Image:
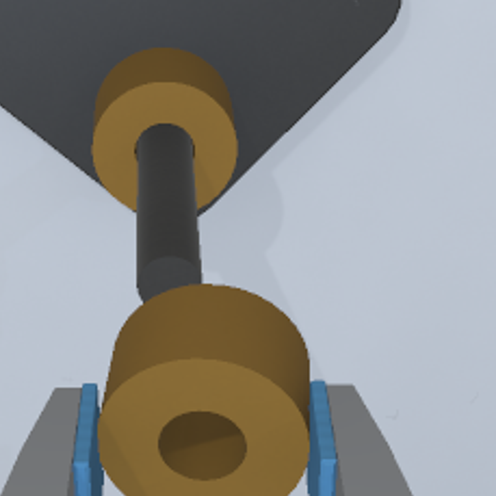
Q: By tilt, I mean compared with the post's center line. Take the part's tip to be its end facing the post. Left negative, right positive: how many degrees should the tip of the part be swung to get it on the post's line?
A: -6°
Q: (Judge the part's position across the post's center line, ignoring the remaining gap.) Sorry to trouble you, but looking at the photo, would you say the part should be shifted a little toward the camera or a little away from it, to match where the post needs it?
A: away
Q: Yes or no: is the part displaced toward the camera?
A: Yes
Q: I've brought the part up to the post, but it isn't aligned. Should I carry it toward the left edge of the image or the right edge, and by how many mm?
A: The left edge, 5 mm
